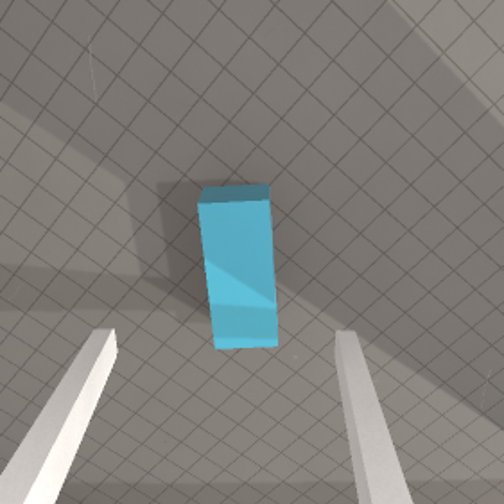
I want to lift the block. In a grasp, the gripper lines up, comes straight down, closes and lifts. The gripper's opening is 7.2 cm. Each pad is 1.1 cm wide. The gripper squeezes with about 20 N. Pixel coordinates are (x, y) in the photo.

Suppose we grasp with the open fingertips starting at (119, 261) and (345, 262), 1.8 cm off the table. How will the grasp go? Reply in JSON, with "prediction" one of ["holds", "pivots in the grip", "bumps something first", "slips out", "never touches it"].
{"prediction": "never touches it"}
